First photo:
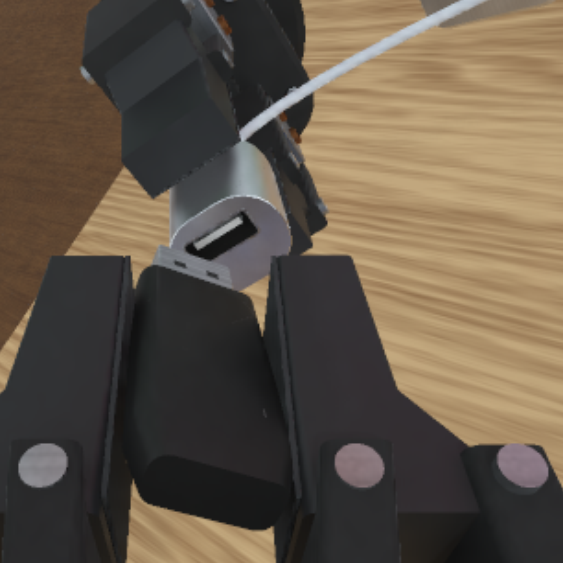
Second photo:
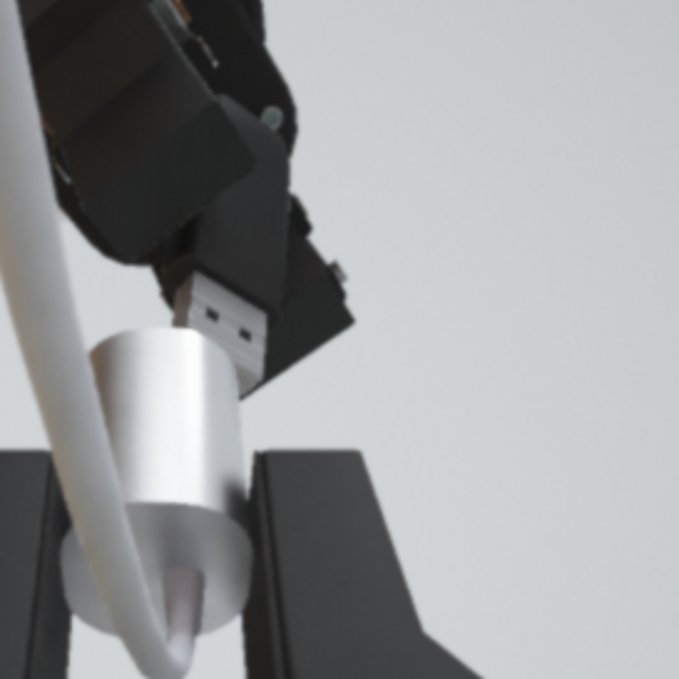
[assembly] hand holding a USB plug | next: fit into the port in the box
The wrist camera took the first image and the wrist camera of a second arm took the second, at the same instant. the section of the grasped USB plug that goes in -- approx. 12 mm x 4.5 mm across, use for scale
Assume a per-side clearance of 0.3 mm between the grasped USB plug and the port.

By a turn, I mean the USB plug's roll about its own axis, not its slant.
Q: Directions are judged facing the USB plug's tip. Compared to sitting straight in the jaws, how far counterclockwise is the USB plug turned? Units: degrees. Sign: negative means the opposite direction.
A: 21
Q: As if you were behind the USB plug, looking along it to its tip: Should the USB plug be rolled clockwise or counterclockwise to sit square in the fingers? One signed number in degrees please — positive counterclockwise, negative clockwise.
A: 21
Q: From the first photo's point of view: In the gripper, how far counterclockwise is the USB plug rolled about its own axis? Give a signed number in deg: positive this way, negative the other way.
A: -21
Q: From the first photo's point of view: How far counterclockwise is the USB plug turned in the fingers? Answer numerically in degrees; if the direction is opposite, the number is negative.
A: -21
